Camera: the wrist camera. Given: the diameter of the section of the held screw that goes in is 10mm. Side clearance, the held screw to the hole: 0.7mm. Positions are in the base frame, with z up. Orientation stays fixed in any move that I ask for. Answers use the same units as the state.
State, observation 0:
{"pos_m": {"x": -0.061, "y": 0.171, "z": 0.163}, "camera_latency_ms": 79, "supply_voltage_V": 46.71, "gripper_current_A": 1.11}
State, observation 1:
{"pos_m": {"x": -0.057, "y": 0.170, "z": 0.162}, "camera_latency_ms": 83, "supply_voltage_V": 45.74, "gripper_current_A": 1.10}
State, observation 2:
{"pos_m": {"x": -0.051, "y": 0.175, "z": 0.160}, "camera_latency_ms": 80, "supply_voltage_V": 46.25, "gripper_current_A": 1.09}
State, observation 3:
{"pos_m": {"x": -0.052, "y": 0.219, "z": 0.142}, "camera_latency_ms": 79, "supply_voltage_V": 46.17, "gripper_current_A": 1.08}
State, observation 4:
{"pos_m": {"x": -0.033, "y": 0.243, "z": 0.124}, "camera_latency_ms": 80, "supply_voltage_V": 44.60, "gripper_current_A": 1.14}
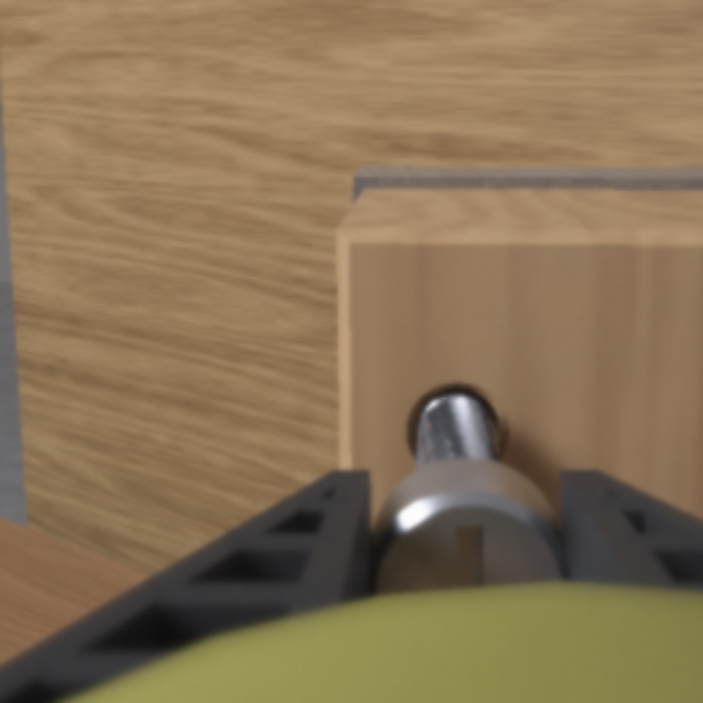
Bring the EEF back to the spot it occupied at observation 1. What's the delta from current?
{"x": -0.024, "y": -0.073, "z": 0.038}

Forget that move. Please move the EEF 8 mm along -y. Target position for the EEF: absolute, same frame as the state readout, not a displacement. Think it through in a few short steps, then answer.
Now at {"x": -0.033, "y": 0.243, "z": 0.124}
Move by {"x": 0.000, "y": -0.008, "z": 0.000}
x: -0.033 + 0.000 = -0.033
y: 0.243 - 0.008 = 0.235
z: 0.124 + 0.000 = 0.124
Answer: {"x": -0.033, "y": 0.235, "z": 0.124}

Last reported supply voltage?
44.60 V
